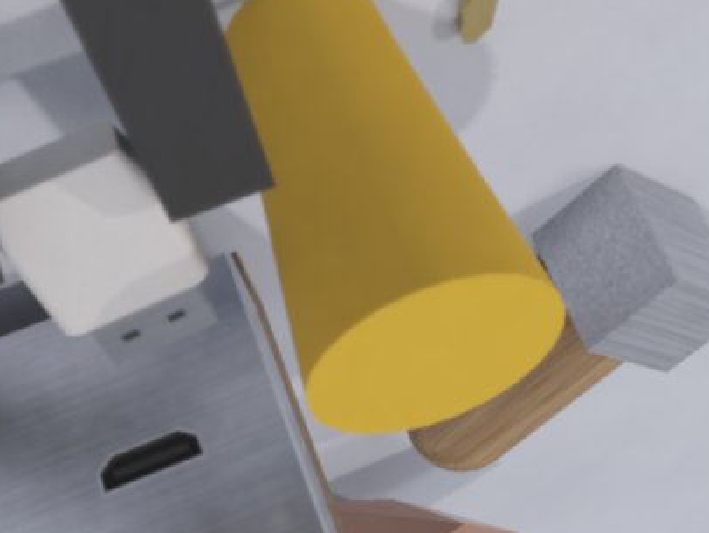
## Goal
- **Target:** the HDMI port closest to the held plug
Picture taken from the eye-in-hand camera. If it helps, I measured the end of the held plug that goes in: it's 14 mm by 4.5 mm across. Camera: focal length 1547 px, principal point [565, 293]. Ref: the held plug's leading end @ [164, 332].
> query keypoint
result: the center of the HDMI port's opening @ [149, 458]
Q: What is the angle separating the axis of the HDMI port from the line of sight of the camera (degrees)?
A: 29

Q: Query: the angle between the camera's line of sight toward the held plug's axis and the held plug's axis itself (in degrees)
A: 45

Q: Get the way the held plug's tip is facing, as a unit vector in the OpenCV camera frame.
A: [0.20, 0.60, 0.77]

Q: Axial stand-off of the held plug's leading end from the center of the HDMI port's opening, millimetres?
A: 29.0 mm

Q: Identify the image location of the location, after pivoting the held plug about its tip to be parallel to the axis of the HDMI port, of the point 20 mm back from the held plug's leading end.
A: [114, 253]

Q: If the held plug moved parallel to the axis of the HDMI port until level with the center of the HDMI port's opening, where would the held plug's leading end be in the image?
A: [222, 425]

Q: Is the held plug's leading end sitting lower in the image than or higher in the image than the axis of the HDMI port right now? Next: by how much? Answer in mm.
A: 4.9 mm higher

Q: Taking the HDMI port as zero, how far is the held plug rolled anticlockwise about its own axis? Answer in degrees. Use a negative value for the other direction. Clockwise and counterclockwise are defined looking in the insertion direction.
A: 0

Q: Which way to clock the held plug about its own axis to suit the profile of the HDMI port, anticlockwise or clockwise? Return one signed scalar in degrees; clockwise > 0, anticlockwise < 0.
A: 0

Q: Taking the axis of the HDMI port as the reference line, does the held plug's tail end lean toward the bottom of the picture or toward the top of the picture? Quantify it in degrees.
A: 9° up

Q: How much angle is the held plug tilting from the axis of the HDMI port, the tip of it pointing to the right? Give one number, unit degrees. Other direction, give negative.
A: +8

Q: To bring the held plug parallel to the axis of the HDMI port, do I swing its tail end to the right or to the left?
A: Right
